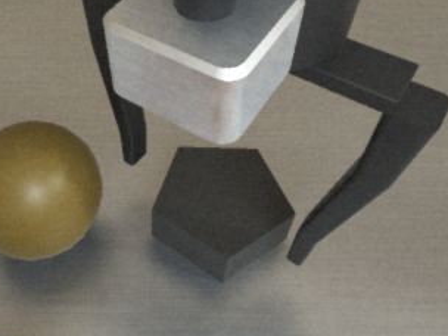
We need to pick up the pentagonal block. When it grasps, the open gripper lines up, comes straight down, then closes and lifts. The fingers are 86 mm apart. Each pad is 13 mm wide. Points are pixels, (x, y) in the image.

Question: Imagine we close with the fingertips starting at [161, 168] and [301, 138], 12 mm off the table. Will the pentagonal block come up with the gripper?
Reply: No
